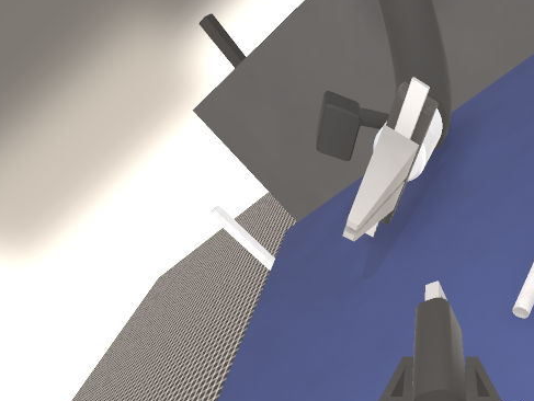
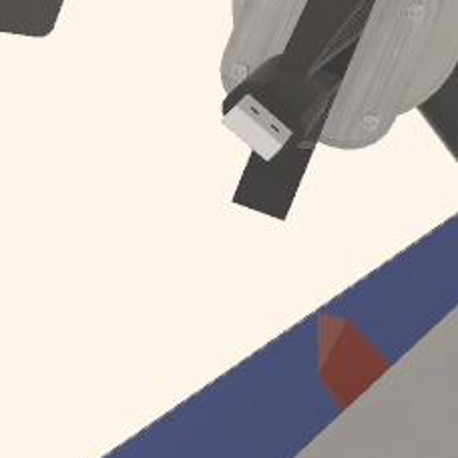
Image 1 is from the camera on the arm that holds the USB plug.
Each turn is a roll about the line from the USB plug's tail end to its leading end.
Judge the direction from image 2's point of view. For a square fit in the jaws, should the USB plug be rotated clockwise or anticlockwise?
anticlockwise
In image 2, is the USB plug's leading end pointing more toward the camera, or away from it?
toward
